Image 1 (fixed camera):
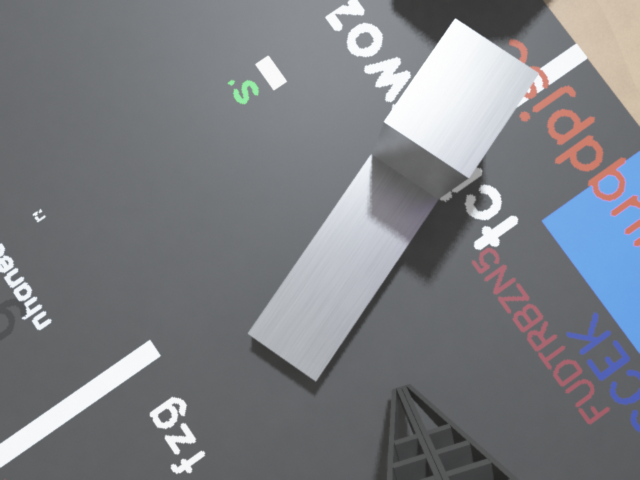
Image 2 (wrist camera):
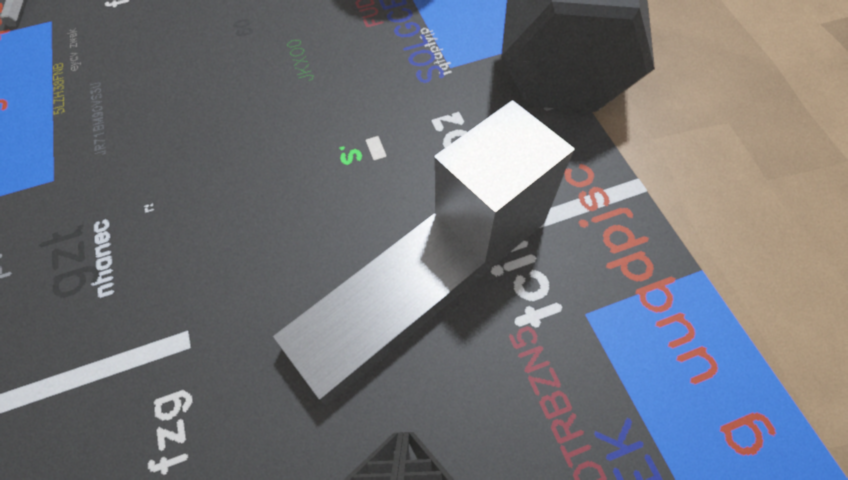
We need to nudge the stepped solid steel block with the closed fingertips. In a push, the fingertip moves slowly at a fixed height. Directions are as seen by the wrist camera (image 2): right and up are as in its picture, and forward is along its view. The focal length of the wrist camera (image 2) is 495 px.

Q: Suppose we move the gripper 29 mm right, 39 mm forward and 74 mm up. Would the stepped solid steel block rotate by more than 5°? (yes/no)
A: no

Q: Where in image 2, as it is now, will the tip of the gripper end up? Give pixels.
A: [477, 220]
